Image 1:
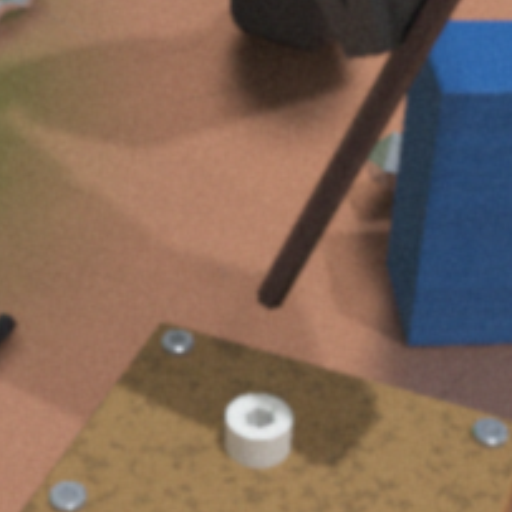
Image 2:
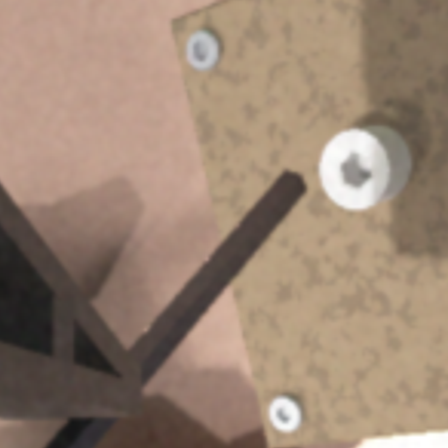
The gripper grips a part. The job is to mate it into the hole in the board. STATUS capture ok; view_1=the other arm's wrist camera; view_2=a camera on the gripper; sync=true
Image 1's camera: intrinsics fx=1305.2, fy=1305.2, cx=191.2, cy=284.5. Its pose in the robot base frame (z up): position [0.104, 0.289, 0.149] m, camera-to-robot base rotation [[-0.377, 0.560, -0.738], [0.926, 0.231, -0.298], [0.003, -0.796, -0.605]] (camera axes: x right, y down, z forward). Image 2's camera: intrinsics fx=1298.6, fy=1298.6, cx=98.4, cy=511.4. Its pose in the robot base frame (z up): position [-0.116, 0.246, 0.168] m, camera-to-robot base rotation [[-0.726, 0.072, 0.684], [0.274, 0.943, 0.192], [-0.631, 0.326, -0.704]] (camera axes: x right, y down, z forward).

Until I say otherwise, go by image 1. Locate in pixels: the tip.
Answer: (268, 300)
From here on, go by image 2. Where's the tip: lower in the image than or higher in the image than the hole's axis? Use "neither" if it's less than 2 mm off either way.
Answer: neither
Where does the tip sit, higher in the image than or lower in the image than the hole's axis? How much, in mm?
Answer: 0.5 mm higher
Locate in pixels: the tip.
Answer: (292, 183)
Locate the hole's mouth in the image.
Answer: (354, 170)
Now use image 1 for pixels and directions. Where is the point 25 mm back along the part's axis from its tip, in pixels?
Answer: (340, 174)
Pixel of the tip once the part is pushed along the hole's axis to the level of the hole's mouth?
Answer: (263, 402)
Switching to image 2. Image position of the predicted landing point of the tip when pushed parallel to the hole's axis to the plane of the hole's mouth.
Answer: (374, 160)
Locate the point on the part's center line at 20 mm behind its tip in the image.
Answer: (212, 278)
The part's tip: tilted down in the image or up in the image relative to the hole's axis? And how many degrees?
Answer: 21° up
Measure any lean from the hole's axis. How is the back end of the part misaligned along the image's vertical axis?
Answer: Tilted down
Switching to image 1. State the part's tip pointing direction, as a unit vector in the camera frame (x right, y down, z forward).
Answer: [-0.33, 0.65, 0.69]
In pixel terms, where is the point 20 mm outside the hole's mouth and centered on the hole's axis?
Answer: (264, 309)
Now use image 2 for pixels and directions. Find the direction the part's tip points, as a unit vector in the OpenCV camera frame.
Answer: [0.51, -0.64, 0.57]
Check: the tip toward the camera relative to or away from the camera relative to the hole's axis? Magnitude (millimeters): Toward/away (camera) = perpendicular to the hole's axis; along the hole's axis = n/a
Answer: 3.0 mm toward
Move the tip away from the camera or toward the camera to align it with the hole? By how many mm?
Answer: 3.0 mm away
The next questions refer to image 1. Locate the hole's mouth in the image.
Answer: (259, 416)
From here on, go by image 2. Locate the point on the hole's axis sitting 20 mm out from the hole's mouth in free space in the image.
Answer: (269, 194)
